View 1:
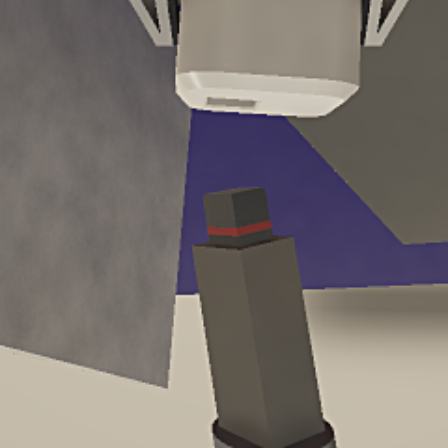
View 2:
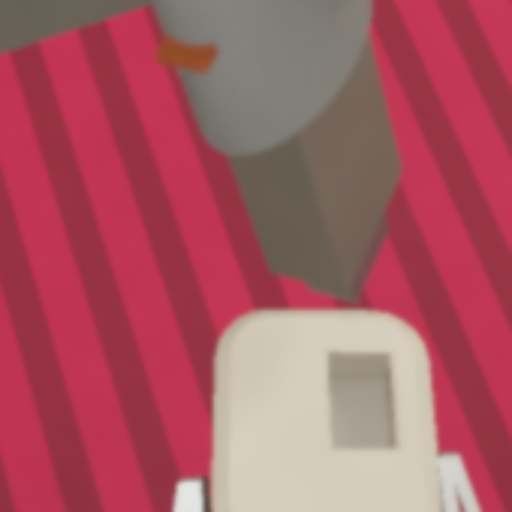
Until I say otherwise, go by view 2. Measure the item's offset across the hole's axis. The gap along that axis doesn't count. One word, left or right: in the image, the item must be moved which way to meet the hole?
right

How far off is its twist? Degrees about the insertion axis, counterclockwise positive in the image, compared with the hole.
-25

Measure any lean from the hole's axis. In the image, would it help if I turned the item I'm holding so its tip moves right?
No

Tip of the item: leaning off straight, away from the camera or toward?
Toward

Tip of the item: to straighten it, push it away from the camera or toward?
Away

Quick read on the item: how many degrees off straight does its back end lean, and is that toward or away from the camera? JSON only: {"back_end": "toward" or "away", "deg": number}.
{"back_end": "away", "deg": 3}

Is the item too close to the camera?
No.

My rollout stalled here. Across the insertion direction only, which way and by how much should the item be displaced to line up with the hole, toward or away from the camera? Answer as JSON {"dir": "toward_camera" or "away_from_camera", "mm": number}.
{"dir": "toward_camera", "mm": 13}
